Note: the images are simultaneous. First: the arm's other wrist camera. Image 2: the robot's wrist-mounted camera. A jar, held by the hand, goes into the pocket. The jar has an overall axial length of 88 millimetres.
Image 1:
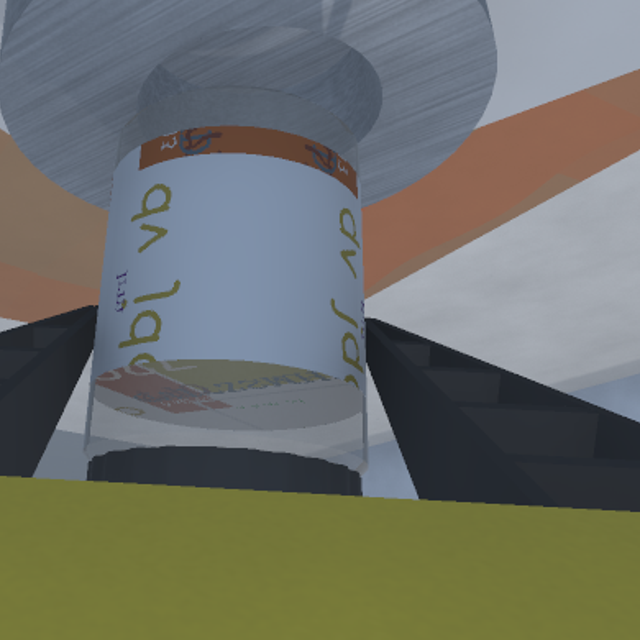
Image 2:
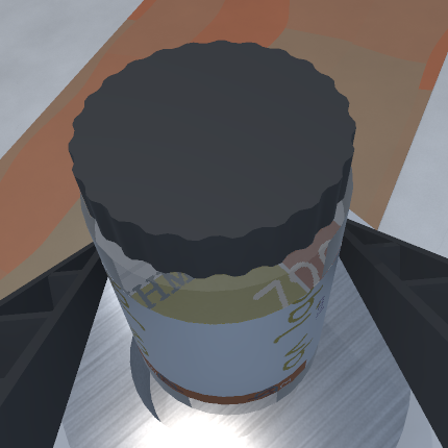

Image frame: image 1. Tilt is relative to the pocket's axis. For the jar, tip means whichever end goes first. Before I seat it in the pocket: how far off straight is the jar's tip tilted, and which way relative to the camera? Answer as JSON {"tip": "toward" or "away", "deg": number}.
{"tip": "toward", "deg": 3}
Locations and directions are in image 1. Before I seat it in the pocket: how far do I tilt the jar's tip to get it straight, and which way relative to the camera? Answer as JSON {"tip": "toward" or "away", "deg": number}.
{"tip": "away", "deg": 3}
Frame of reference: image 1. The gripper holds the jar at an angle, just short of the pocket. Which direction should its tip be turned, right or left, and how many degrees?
Left, 4 degrees
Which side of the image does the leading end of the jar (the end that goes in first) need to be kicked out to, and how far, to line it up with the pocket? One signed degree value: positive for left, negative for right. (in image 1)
4°
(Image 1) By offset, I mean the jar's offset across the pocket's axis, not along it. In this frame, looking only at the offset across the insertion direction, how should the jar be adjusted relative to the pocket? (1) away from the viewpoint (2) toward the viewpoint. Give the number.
2
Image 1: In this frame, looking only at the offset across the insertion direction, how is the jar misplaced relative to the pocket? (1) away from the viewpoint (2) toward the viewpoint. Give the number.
1
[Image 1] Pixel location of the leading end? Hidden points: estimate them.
(236,152)
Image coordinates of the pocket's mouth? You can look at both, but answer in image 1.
(258,113)
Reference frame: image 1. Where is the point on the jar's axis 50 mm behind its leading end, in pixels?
(228,350)
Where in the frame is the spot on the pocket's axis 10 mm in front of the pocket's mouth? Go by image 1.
(260,147)
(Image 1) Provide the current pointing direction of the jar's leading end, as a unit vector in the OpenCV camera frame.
[0.06, -0.91, 0.40]
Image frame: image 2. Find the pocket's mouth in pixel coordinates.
(215,345)
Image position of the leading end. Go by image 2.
(228,324)
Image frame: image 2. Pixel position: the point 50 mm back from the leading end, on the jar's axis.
(219,236)
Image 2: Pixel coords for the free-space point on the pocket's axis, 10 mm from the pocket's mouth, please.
(211,334)
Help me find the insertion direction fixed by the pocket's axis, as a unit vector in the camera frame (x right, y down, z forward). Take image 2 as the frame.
[0.15, 0.58, 0.80]
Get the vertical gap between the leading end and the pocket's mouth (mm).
9.4 mm
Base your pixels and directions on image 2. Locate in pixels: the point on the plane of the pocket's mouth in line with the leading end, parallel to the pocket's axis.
(230,334)
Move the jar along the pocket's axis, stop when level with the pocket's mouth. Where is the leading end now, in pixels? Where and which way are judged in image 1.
(235,121)
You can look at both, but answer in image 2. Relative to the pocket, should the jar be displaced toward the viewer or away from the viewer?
Toward the viewer
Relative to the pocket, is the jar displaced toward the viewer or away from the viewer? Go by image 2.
Away from the viewer
